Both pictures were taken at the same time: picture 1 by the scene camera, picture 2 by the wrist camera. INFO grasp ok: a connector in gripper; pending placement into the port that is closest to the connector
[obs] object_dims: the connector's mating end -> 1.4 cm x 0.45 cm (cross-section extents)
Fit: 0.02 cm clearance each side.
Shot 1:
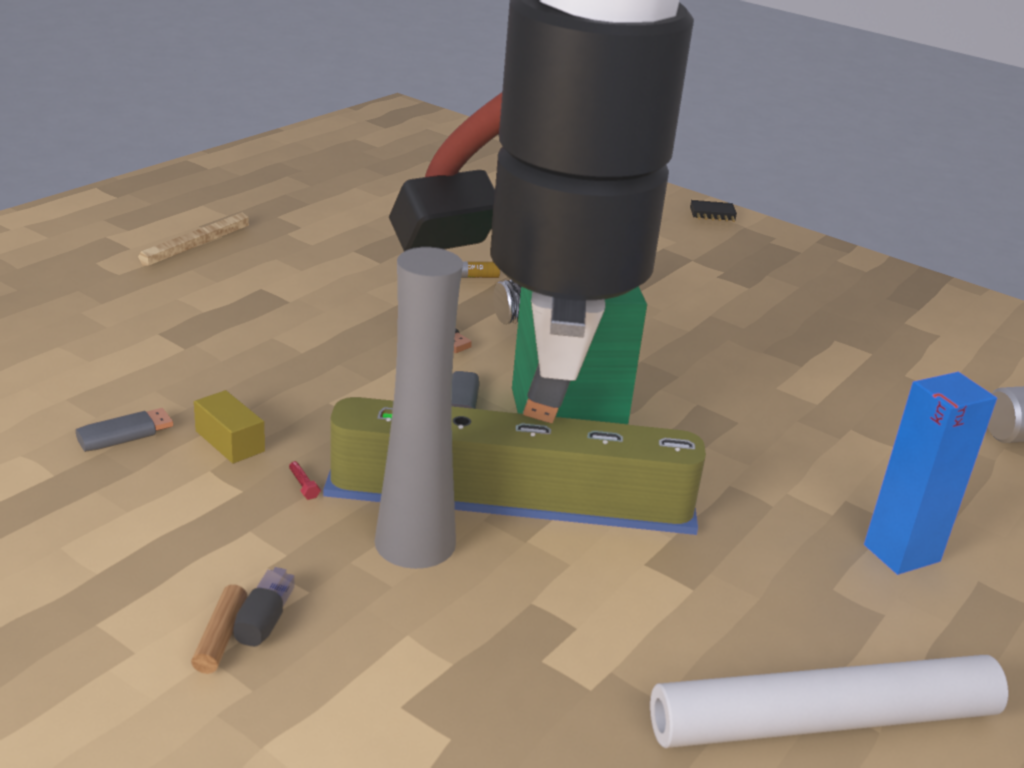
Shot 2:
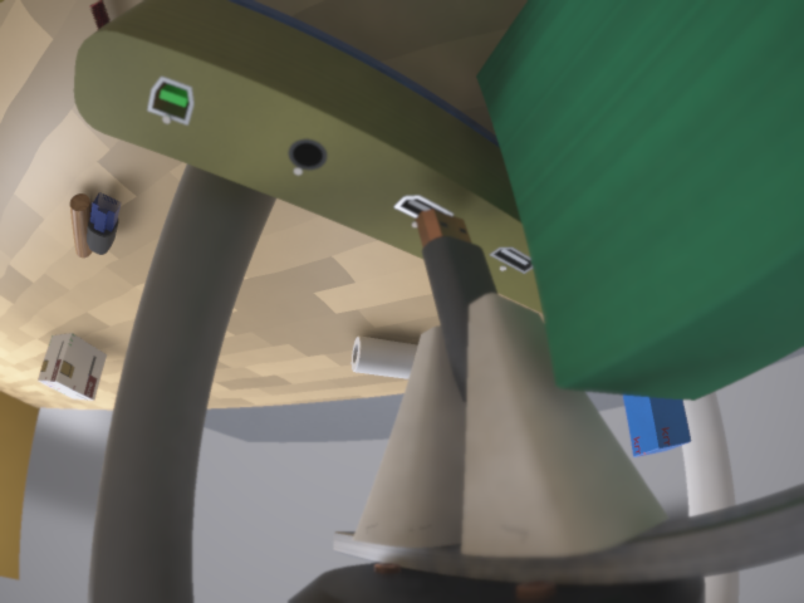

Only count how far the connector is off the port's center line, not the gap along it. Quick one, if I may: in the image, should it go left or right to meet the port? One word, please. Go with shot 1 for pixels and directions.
left

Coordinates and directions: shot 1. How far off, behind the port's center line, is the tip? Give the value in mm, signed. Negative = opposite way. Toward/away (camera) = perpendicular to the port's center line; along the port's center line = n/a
+3.6

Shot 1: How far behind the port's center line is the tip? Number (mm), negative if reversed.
+3.6

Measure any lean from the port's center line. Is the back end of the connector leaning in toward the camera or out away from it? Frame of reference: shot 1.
away

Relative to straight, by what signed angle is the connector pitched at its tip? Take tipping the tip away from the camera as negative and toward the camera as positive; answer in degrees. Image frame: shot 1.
+2°

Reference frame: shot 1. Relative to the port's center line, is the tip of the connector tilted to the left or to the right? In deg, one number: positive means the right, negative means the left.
-12
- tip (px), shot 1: (537,416)
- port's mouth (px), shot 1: (533,428)
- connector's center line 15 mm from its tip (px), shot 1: (547,390)
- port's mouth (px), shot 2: (428,212)
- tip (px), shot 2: (442,219)
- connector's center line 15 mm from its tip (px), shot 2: (459,272)
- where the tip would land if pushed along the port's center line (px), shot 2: (441,206)
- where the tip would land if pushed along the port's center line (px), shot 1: (536,424)

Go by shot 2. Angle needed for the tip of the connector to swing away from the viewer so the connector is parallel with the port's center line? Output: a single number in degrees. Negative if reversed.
+7

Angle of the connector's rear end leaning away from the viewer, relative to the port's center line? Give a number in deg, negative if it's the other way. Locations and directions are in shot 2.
+7
